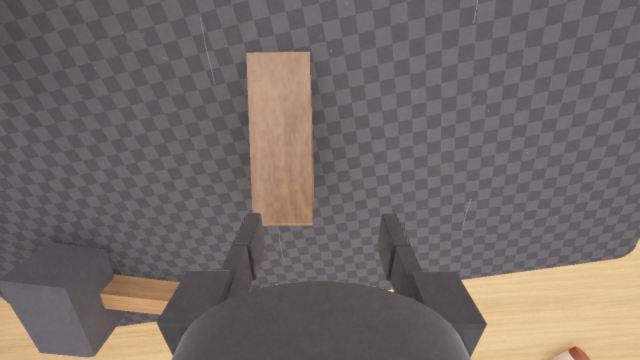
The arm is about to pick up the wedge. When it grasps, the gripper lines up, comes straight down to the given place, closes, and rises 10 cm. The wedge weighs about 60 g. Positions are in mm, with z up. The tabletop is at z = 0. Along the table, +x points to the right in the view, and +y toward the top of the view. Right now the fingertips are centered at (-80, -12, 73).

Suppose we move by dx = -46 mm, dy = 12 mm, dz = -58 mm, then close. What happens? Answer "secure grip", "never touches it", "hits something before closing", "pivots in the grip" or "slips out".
hits something before closing
